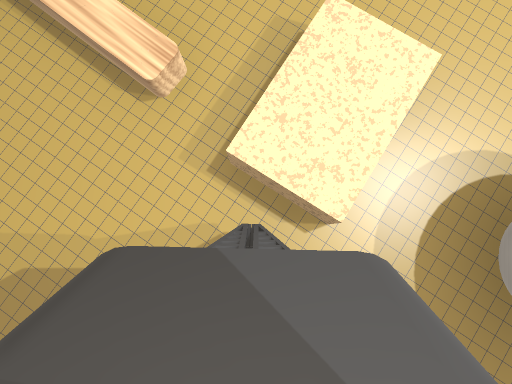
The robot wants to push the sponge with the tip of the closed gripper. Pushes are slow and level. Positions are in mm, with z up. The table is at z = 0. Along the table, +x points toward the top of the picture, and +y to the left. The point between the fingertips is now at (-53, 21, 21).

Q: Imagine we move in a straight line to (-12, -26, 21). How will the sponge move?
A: It slides, and turns counterclockwise by about 15° (seen from above).

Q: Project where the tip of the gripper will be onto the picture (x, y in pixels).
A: (338, 160)

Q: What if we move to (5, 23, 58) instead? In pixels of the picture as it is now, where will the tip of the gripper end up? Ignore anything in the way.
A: (245, 99)

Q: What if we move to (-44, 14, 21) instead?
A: (263, 220)

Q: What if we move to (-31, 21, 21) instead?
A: (251, 195)
